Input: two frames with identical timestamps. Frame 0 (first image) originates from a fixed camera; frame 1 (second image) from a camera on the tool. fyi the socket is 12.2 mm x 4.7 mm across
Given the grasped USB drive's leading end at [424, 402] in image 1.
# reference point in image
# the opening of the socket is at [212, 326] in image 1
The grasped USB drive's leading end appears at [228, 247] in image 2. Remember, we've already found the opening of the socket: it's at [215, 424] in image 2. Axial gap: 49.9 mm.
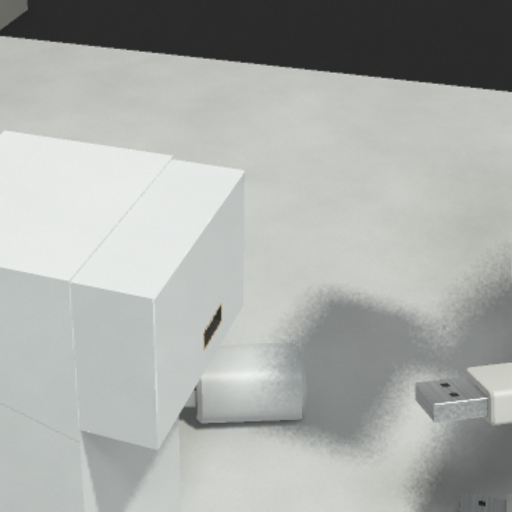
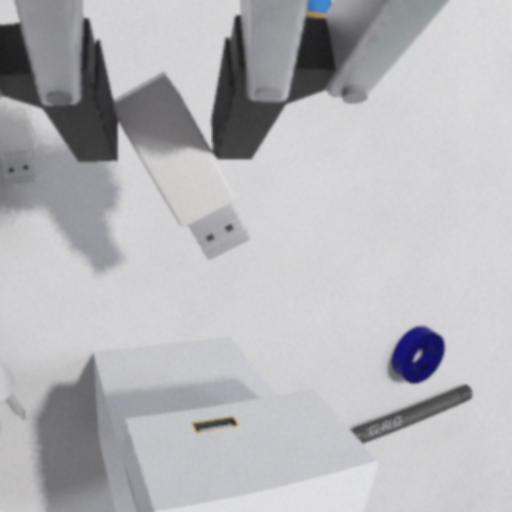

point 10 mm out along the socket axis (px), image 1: [253, 335]
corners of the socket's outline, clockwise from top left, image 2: [191, 423], [232, 416], [238, 425], [196, 432]
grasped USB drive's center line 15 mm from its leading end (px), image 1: [491, 394]
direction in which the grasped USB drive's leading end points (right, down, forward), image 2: [0.50, 0.79, 0.35]
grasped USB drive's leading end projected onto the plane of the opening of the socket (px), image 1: [208, 355]
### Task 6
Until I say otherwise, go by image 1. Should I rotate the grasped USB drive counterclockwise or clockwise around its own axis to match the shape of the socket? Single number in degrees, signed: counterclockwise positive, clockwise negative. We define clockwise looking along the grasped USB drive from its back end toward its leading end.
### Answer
14
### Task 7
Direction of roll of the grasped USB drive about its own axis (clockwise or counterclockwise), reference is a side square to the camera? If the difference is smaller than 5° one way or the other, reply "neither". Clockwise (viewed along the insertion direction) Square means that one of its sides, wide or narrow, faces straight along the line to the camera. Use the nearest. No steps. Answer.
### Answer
counterclockwise
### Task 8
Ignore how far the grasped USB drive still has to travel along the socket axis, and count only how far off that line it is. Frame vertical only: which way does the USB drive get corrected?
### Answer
Toward the top
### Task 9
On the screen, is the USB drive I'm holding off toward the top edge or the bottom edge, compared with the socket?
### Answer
bottom
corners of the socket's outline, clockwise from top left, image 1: [221, 304], [221, 321], [204, 349], [203, 332]
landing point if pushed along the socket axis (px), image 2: [219, 411]
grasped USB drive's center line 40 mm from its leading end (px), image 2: [150, 109]
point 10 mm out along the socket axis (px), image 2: [217, 395]
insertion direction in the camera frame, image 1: [-0.90, -0.15, 0.40]
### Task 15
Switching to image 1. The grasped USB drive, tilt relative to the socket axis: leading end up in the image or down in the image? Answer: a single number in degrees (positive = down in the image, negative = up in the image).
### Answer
18
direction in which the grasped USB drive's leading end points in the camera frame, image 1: [-0.99, 0.11, -0.04]
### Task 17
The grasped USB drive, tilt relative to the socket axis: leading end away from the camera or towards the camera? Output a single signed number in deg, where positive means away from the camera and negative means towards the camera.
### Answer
-24
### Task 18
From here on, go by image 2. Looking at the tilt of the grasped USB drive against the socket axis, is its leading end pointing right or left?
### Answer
right
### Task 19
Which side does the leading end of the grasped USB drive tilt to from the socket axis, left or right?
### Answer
right
